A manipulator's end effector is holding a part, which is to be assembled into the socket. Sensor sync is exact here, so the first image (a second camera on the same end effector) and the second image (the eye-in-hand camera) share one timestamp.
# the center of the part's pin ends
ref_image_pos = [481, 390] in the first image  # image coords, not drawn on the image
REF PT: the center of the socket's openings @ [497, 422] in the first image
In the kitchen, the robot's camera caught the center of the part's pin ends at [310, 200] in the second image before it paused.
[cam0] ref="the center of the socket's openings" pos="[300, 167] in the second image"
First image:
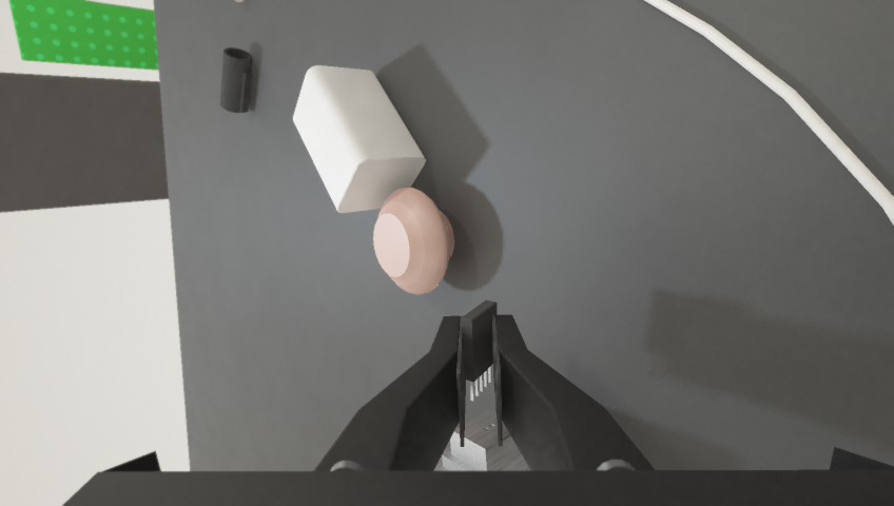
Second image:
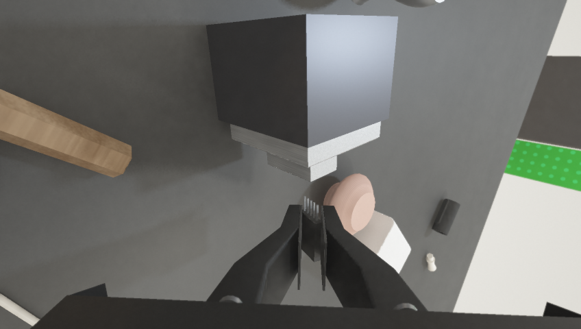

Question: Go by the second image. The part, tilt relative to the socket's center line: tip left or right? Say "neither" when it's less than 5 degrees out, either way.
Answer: neither
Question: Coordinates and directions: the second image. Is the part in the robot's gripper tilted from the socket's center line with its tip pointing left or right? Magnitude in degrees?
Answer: right, 2 degrees
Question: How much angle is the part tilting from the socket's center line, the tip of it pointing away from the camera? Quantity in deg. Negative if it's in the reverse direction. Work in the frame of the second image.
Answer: 7
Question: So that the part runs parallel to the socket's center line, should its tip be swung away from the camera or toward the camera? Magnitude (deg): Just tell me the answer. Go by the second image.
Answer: toward, 7 degrees
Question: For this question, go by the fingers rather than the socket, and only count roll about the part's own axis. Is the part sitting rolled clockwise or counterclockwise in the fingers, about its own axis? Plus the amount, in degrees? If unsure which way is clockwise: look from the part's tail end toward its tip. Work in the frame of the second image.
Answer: clockwise, 30 degrees
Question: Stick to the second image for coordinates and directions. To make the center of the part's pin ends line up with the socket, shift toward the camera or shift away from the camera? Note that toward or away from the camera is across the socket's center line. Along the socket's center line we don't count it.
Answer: away
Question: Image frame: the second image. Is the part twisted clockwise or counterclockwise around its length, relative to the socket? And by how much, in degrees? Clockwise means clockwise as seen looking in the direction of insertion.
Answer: counterclockwise, 16 degrees
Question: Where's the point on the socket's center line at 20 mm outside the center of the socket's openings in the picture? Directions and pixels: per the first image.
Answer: [493, 357]
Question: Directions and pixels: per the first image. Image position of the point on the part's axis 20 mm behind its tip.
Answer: [479, 325]
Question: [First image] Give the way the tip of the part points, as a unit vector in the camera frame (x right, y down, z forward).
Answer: [0.05, 0.96, 0.28]
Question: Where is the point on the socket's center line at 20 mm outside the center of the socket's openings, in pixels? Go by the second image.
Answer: [302, 209]
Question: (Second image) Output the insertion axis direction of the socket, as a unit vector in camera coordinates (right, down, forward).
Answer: [-0.04, -0.92, -0.39]
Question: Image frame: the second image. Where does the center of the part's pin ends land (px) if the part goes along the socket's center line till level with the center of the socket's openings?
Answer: [310, 172]
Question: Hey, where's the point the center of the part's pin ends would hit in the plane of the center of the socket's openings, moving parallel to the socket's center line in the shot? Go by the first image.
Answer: [484, 431]
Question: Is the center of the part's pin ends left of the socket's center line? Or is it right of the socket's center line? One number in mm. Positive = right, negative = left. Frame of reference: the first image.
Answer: -4
